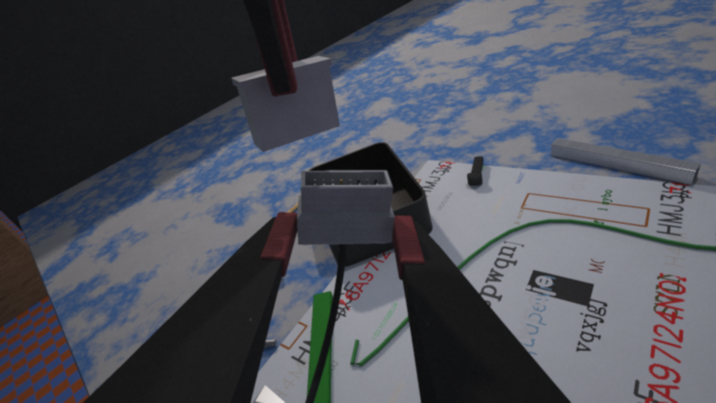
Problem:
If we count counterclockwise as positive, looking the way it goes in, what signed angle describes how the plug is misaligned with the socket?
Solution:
25.0°

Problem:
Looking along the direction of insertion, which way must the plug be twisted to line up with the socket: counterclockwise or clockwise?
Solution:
clockwise

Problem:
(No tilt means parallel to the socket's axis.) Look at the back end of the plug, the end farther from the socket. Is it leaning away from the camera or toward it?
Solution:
Away

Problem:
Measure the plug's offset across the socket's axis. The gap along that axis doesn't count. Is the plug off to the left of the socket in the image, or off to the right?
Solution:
It's off to the left.

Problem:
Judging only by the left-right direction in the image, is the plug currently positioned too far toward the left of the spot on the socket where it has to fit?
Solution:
Yes

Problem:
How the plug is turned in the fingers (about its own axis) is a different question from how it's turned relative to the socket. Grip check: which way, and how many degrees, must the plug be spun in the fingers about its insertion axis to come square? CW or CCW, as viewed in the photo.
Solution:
CW 25.2°

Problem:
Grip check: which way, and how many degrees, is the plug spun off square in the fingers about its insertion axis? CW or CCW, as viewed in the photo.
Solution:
CCW 25.2°

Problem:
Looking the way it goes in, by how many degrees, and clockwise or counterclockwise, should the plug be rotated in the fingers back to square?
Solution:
It should be rotated 25.2° clockwise back to square.

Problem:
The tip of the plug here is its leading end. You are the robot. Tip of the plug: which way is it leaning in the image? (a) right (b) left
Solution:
a

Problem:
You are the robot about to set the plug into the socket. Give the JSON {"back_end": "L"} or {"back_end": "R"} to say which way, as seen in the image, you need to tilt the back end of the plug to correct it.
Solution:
{"back_end": "R"}

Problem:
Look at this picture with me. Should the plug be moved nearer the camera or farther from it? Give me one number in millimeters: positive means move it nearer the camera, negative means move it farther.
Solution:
+4.4 mm

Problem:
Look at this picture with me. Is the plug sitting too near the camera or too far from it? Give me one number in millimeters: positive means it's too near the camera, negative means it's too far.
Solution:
-4.4 mm

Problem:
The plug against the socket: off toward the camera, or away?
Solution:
away
